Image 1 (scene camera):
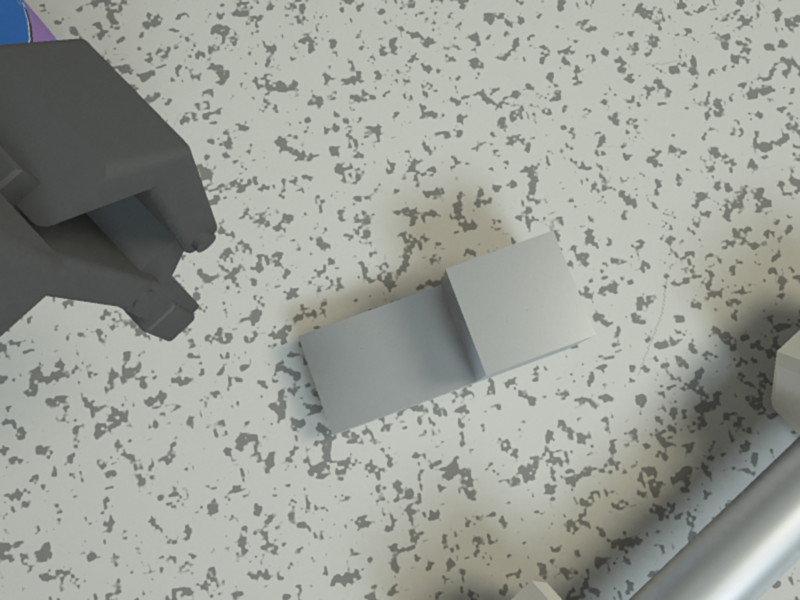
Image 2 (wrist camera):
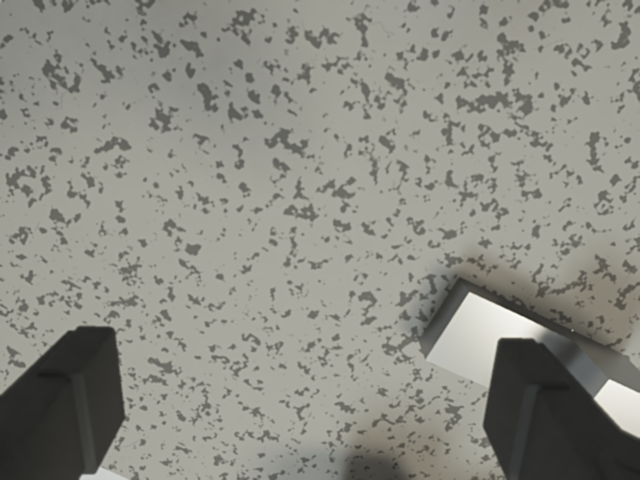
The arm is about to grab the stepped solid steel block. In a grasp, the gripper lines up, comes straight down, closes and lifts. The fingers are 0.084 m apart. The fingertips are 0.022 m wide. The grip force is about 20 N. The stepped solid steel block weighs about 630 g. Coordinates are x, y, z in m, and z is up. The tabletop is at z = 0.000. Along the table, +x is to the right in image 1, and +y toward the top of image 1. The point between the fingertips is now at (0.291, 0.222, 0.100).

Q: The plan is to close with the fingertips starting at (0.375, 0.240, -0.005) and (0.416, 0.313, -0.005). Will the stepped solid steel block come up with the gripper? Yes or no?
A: No
